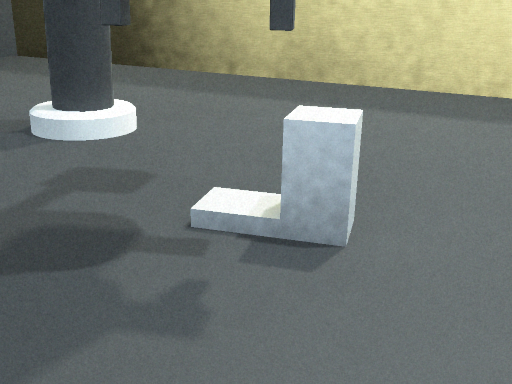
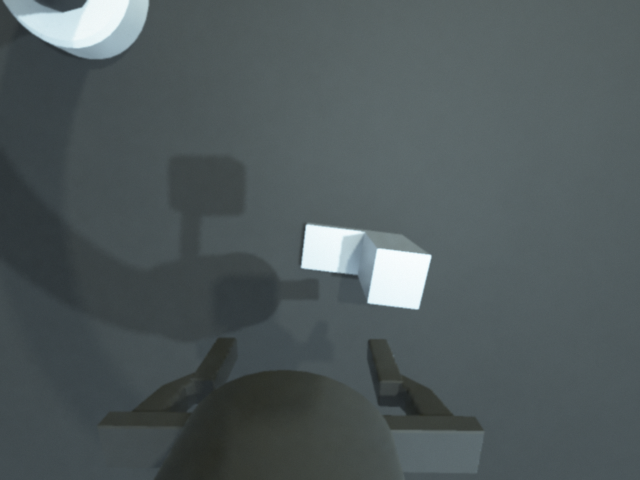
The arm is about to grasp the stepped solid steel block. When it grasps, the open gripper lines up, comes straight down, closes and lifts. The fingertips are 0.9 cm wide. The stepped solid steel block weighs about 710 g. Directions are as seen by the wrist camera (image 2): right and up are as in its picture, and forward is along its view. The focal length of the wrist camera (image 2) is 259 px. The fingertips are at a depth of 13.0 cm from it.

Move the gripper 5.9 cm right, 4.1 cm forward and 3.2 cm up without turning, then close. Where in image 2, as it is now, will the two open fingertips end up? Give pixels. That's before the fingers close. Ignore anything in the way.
(345, 274) and (444, 275)

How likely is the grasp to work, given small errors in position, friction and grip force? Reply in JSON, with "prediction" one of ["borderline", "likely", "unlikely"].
{"prediction": "likely"}
